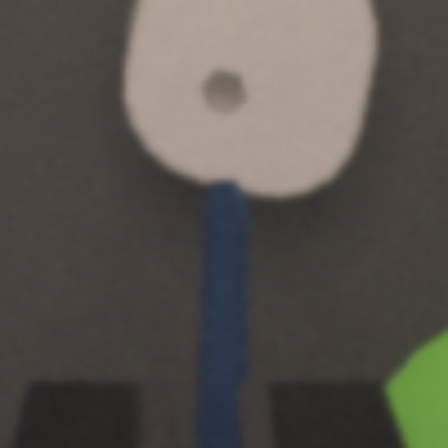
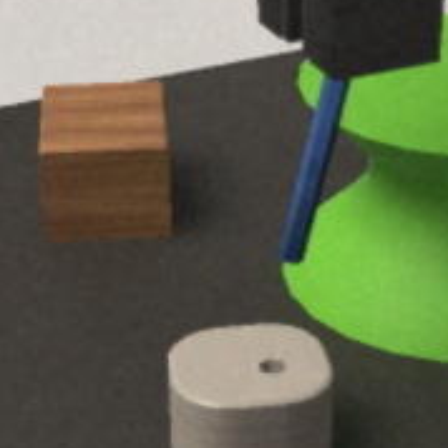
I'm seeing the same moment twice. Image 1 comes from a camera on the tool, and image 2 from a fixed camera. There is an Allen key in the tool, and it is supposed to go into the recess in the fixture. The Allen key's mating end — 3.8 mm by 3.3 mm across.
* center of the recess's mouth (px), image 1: (224, 92)
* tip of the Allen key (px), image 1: (225, 195)
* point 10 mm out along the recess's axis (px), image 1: (228, 129)
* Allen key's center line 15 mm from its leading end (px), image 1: (223, 314)
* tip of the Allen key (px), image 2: (290, 259)
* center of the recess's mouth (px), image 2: (272, 366)
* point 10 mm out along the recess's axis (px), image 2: (272, 309)
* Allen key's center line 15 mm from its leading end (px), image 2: (314, 166)
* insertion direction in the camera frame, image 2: [0.01, 0.83, 0.55]
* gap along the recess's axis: 18 mm
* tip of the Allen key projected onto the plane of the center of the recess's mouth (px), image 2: (290, 364)
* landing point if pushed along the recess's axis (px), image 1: (218, 120)

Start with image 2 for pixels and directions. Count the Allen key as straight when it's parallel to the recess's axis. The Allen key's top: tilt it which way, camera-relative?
Toward the camera.

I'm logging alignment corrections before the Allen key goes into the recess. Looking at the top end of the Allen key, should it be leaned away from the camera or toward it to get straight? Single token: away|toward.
toward

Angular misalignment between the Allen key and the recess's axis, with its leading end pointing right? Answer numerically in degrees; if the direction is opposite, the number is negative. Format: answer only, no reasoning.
-13

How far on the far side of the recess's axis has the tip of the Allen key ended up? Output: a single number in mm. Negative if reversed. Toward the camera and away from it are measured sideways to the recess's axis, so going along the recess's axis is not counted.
1

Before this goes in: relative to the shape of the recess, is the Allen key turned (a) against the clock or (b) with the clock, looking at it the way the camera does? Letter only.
a

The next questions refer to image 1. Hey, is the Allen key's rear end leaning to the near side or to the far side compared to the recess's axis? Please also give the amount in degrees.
13 deg to the far side

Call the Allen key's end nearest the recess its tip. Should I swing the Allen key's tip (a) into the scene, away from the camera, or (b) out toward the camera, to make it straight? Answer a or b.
a
